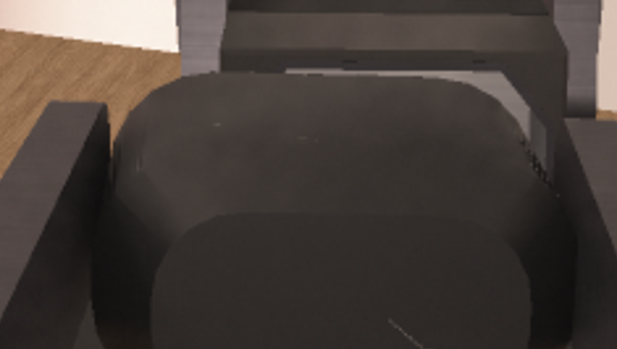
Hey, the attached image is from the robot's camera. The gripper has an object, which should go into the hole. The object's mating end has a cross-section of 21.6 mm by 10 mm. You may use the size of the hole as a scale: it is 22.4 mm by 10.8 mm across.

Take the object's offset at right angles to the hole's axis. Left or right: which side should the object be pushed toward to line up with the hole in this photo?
right
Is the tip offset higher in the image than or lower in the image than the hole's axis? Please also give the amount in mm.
0.8 mm higher
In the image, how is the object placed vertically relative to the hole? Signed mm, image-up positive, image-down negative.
+0.8 mm
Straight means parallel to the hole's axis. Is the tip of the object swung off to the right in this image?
No.
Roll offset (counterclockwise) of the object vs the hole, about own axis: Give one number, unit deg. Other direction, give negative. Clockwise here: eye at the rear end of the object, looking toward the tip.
-1.3
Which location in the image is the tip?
(313, 141)
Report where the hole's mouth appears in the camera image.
(392, 142)
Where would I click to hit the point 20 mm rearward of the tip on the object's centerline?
(325, 215)
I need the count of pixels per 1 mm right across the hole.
13.7
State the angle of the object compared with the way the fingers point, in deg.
3.1
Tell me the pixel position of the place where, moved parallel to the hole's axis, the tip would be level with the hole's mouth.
(314, 132)
